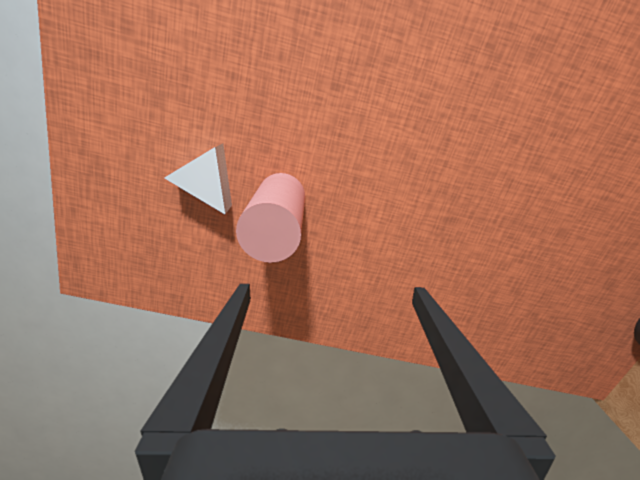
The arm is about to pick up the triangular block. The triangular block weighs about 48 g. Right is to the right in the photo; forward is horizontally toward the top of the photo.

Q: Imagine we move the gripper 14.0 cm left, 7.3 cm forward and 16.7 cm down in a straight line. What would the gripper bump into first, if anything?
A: Nothing
